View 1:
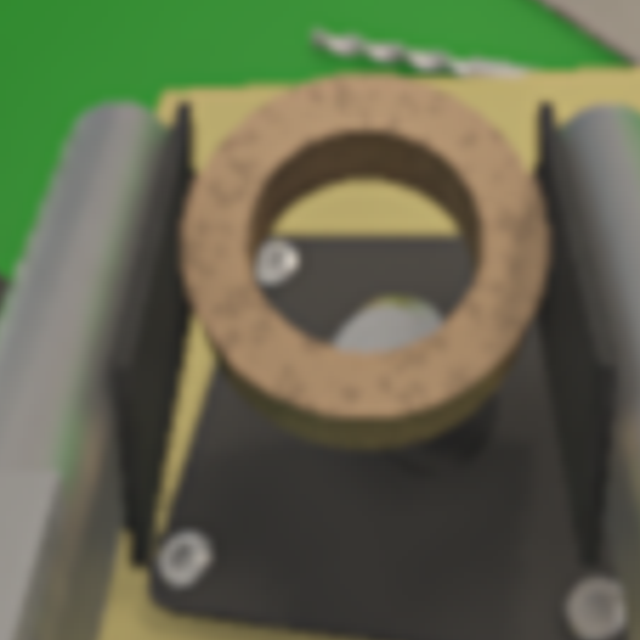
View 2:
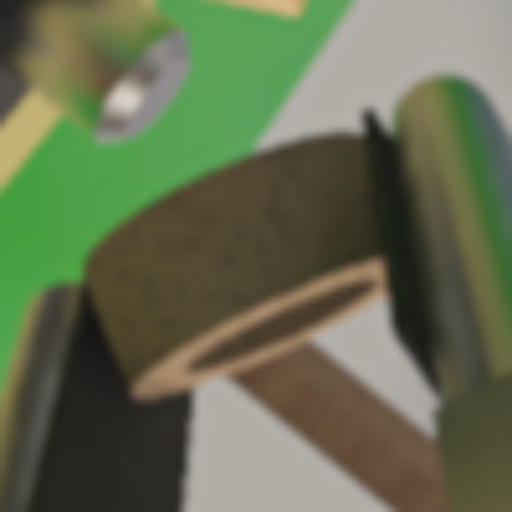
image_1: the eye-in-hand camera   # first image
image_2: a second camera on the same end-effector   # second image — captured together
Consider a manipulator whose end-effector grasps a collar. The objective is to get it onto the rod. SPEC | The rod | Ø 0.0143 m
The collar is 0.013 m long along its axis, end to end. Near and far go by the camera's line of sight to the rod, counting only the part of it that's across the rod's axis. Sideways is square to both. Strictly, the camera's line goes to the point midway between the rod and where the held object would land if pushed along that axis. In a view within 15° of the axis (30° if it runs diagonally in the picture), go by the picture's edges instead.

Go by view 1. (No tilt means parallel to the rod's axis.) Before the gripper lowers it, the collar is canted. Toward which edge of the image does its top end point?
Right
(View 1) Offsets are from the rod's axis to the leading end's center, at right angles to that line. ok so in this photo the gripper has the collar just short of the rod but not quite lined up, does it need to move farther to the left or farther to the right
farther to the left
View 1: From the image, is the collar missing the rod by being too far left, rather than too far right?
No
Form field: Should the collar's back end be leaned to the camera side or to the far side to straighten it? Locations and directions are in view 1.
The back end should be leaned 25° to the far side.
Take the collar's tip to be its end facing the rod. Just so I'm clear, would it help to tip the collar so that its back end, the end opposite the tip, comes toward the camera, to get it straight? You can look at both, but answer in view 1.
No
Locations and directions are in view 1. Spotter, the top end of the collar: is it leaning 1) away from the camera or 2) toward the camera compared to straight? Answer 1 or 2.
2
